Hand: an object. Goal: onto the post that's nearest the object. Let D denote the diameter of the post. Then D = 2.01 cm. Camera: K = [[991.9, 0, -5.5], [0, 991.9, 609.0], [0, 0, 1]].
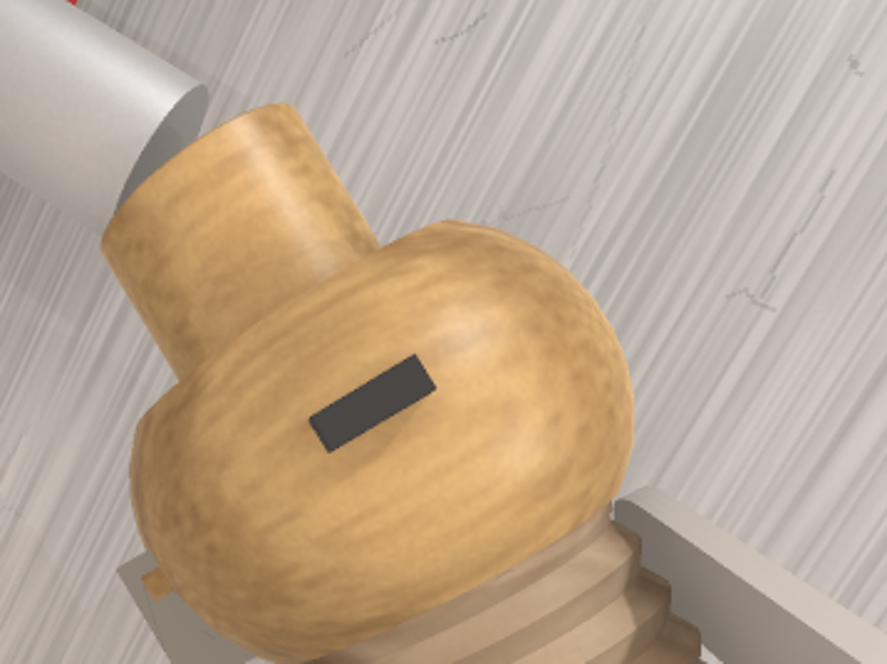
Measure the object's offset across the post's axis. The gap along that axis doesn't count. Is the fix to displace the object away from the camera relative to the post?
Yes

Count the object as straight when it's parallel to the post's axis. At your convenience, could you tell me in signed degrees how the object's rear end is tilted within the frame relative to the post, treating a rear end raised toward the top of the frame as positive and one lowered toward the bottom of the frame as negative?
-23°

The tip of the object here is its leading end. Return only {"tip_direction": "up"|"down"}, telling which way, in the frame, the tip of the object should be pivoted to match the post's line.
{"tip_direction": "down"}

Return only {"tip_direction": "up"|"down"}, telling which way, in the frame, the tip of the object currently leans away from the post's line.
{"tip_direction": "up"}
